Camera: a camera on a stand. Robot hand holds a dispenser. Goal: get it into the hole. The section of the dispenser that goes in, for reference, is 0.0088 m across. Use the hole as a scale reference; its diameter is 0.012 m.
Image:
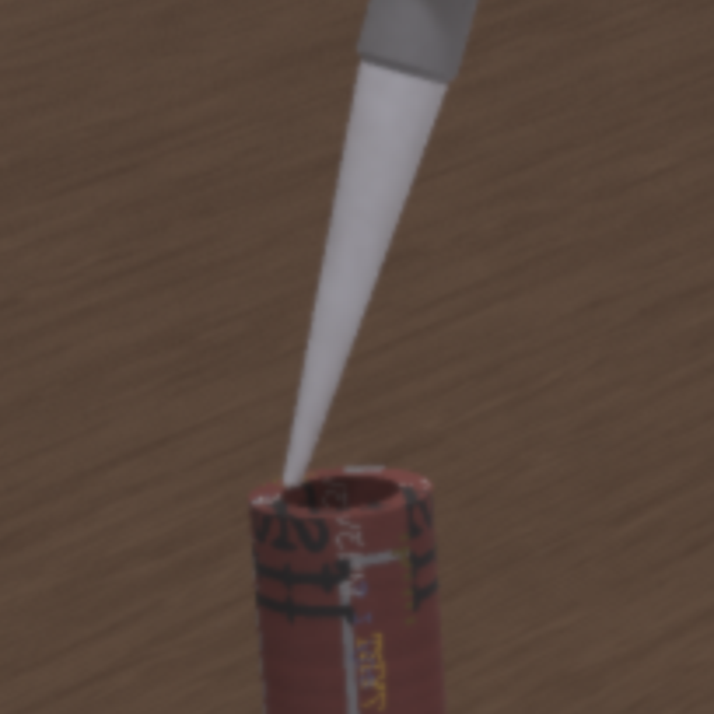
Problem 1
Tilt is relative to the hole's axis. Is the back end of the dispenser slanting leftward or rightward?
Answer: It slants rightward.

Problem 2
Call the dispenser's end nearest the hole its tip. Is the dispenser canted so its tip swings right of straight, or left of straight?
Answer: Left

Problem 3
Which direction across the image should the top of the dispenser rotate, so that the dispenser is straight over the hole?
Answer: Left

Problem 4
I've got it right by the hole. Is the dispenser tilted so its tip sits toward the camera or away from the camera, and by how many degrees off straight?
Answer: Tip toward the camera, 10°

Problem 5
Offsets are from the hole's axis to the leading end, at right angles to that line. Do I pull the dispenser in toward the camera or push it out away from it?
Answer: Push it out away from the camera, 4 mm.

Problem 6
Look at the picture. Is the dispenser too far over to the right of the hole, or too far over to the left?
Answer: left

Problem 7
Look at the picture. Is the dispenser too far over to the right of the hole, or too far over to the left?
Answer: left
